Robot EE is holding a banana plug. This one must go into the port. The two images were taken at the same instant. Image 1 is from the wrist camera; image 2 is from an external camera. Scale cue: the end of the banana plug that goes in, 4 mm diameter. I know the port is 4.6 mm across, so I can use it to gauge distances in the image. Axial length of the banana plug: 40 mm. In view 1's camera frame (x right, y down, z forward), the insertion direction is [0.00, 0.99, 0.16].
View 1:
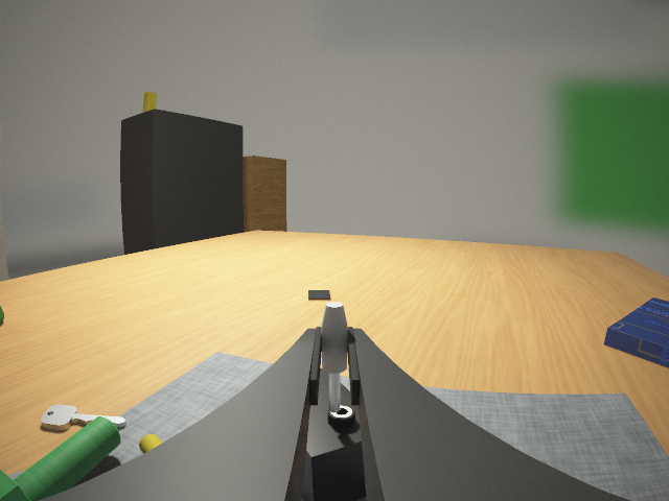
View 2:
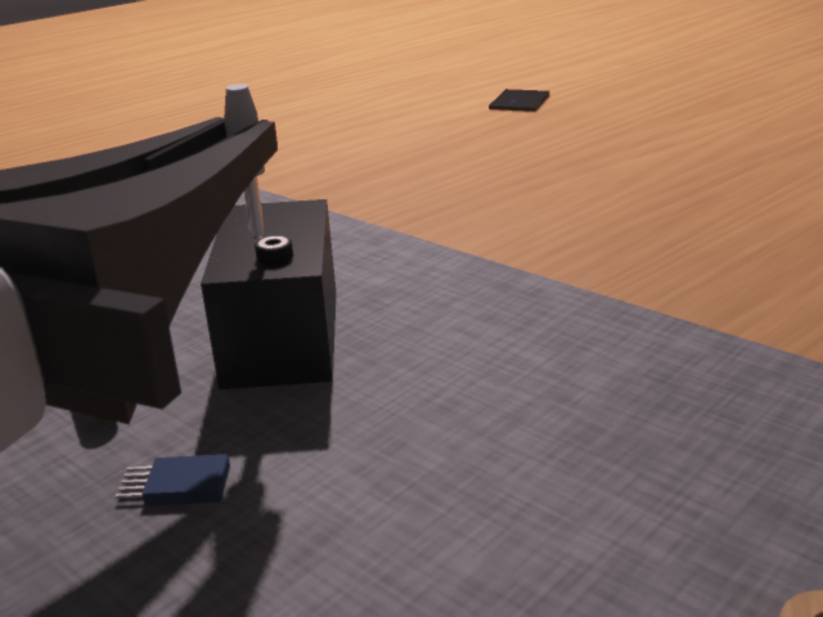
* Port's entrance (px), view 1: (341, 411)
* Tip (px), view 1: (334, 410)
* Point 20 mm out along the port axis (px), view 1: (342, 364)
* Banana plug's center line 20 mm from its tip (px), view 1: (334, 362)
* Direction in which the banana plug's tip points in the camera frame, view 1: [0.00, 0.99, 0.17]
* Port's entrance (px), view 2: (273, 242)
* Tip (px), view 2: (257, 236)
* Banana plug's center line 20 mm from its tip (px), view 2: (247, 165)
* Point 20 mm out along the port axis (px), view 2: (263, 171)
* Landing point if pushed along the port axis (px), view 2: (259, 245)
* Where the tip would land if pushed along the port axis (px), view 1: (334, 416)

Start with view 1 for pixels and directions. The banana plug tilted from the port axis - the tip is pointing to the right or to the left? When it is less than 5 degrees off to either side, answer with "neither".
neither

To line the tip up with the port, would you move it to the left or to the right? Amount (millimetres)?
Right, 2.5 mm

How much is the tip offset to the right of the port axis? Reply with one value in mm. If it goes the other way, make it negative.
-2.5

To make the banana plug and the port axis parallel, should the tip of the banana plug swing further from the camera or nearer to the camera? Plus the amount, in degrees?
0 degrees

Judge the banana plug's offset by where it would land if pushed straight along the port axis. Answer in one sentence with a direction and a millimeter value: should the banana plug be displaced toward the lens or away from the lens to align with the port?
It should be displaced 3.0 mm away from the lens.
